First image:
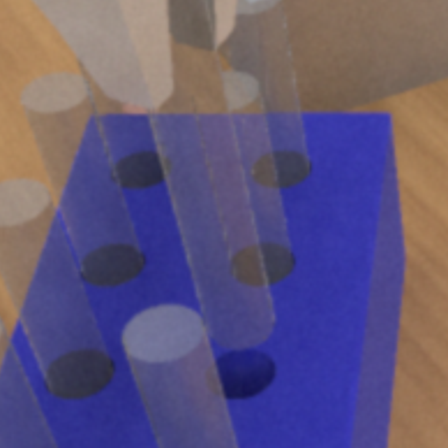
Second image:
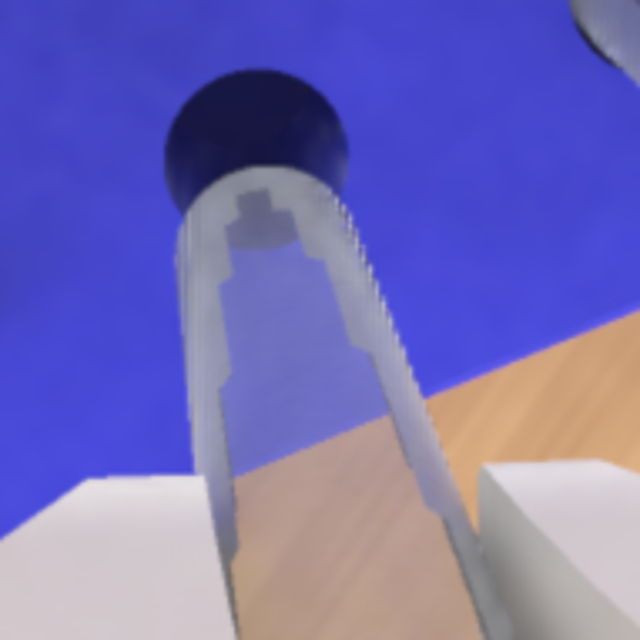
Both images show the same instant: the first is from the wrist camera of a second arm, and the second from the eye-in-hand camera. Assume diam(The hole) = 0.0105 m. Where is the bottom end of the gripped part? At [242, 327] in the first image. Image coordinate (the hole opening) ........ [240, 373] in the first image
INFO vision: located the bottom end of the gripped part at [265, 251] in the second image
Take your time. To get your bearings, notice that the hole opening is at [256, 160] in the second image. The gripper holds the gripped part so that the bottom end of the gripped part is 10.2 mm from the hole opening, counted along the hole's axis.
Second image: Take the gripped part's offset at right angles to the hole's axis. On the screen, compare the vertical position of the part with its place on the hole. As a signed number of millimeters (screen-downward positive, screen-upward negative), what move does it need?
-2.4 mm

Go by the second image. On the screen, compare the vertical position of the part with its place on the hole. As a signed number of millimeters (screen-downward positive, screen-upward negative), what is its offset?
+2.4 mm
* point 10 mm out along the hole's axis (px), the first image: [228, 323]
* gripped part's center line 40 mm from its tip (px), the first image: [180, 75]
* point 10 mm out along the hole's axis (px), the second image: [266, 206]
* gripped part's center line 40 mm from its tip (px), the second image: [338, 555]
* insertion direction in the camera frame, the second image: [0.01, -0.35, 0.93]
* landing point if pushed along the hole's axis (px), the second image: [255, 202]
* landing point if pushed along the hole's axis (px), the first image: [254, 378]
